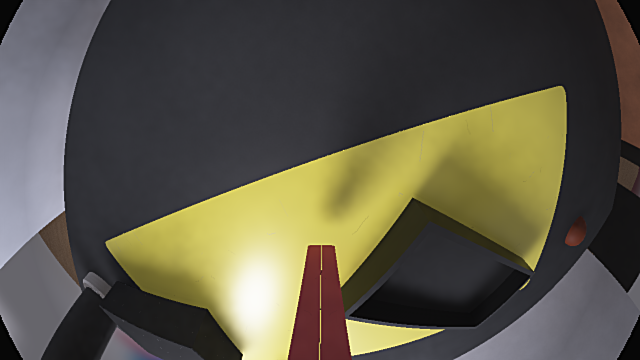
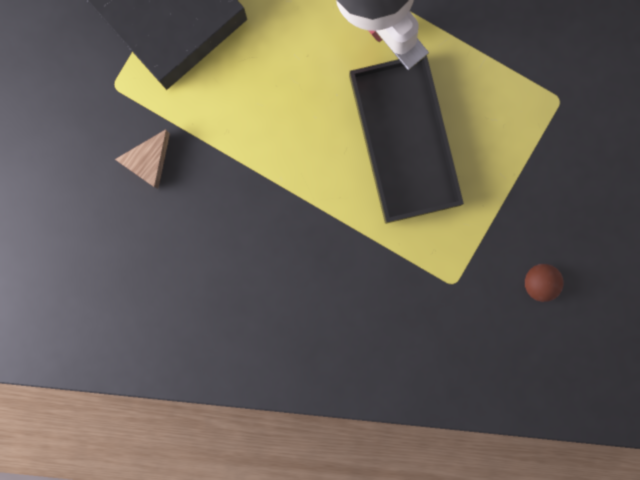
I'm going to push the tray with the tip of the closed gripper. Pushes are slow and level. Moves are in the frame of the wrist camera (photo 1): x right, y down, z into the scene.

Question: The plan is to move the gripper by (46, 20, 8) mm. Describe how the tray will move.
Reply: It slides along with almost no turn.
